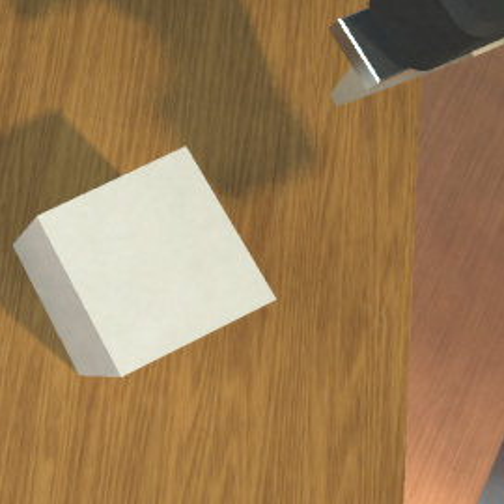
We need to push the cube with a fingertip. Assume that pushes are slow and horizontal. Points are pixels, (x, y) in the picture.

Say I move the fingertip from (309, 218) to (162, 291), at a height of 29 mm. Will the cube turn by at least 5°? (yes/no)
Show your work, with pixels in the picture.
In the picture, it goes mostly left.
The center of mass is at (128, 268).
The push's line passes below the center of mass.
Pushing left, below the center of mass, turns it clockwise.
Answer: yes
